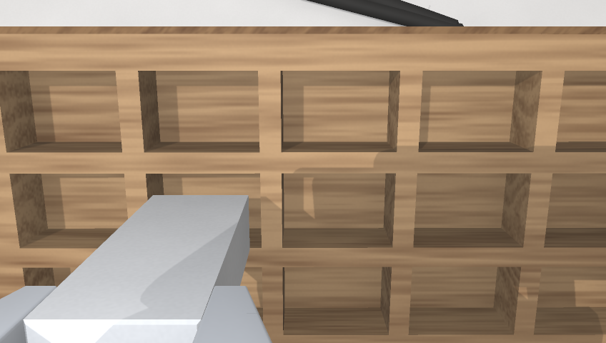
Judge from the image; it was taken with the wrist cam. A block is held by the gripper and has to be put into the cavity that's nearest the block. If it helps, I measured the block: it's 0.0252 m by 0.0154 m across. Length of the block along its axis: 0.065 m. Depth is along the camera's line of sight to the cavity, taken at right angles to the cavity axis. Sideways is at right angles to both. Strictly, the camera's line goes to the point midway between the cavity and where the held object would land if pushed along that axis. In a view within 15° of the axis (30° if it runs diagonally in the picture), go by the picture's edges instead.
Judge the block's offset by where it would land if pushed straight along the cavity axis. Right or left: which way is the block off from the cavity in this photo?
It's off to the right.
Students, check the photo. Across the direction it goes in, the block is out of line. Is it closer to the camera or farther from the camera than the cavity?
Closer
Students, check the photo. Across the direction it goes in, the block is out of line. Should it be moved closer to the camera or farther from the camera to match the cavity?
Farther
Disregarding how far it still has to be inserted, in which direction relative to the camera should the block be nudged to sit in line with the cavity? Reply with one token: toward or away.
away
